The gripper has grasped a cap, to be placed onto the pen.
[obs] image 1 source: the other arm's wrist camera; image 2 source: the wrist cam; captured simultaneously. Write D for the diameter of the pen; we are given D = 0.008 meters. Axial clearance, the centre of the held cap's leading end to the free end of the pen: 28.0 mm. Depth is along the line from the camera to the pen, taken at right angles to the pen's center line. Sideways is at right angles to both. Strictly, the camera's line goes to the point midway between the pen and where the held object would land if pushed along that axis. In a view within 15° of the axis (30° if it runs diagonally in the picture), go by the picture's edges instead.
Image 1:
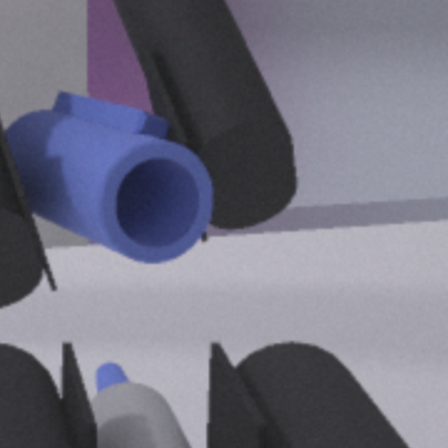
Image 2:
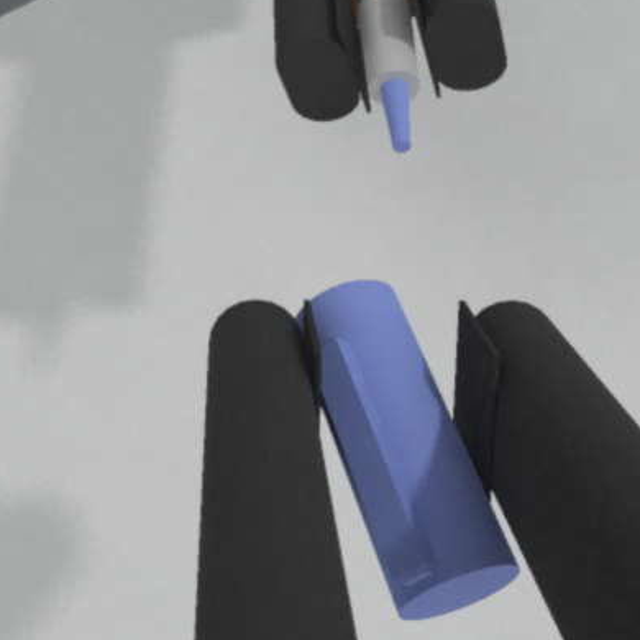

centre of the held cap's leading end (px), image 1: [157, 202]
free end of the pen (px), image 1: [109, 375]
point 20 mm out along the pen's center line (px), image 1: [82, 300]
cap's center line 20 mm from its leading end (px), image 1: [82, 175]
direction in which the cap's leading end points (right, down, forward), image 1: [0.26, 0.09, -0.96]
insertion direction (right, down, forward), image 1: [0.00, 0.19, -0.98]
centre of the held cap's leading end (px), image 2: [343, 309]
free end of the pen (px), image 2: [401, 147]
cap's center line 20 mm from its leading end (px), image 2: [410, 473]
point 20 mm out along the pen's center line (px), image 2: [418, 272]
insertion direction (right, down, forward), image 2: [-0.01, -0.77, 0.64]
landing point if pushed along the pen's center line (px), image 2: [329, 124]
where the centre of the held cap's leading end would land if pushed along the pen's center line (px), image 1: [211, 289]
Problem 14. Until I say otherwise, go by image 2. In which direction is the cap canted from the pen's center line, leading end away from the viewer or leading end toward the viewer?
toward
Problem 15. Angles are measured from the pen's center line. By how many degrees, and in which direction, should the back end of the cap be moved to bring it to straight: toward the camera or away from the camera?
3°, toward the camera
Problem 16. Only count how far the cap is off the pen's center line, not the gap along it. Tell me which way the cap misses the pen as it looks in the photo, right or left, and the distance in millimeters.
Left, 9 millimeters
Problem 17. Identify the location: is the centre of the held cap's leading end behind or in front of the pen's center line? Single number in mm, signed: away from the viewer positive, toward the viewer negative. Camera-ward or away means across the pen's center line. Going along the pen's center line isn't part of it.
-6
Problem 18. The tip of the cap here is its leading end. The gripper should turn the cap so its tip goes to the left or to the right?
So the tip goes to the right.
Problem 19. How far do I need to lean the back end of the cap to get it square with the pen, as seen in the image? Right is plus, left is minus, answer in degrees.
-16°
